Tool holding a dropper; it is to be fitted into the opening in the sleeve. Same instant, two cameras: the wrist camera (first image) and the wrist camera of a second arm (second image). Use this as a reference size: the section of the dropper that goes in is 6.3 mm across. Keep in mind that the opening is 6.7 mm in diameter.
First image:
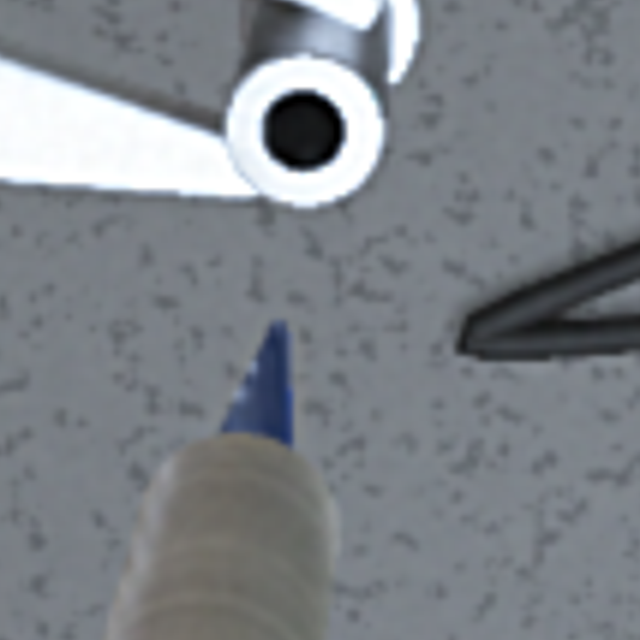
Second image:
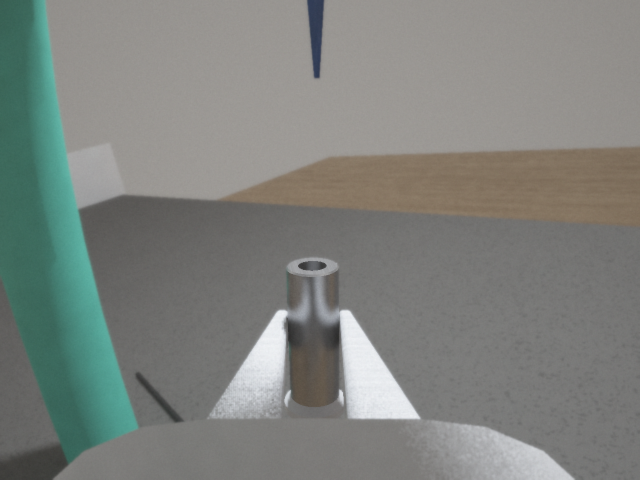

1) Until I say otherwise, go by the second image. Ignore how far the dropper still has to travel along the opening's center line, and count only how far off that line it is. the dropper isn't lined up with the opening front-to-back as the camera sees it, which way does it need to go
forward, toward the camera
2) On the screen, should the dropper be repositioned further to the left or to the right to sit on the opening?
It should be repositioned further to the left.
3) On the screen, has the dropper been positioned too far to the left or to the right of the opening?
It has been positioned too far to the right.
